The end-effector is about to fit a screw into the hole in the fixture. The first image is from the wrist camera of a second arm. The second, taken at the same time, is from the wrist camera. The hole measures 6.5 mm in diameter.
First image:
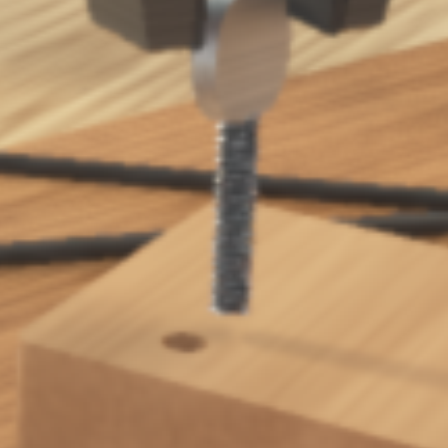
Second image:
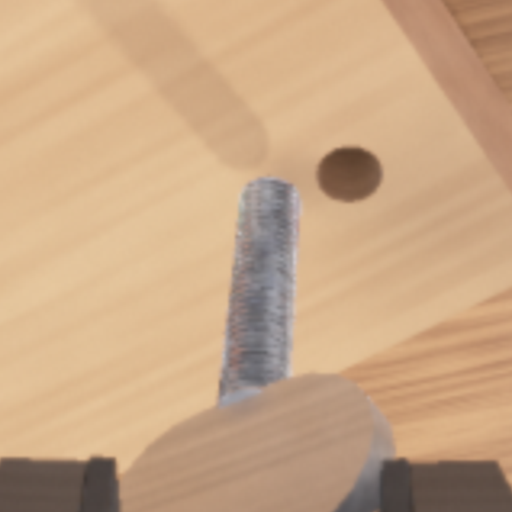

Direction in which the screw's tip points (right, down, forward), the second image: [0.05, -0.49, 0.87]
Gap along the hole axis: 3 mm
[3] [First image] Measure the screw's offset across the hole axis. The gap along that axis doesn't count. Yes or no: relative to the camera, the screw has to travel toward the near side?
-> Yes
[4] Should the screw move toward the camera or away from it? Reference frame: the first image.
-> toward
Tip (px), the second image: [270, 198]
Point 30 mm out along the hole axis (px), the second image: [361, 370]
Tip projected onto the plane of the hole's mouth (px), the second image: [270, 180]
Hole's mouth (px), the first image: [184, 342]
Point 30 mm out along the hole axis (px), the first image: [200, 133]
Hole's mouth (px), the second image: [349, 174]
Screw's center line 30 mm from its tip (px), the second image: [250, 435]
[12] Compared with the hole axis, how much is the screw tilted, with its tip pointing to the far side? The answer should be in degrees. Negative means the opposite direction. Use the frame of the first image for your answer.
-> -8
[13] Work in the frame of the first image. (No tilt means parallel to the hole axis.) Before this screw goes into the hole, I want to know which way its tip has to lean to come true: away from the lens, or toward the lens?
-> Away from the lens
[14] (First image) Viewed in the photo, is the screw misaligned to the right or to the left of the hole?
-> Right
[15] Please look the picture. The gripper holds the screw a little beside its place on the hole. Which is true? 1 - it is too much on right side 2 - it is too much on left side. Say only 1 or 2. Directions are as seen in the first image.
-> 1
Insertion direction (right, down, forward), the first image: [-0.06, 0.89, 0.45]
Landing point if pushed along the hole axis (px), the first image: [228, 331]
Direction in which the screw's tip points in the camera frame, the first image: [-0.03, 0.95, 0.33]
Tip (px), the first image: [230, 310]
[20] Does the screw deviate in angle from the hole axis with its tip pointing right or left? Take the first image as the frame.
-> Right
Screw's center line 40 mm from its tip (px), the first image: [243, 20]
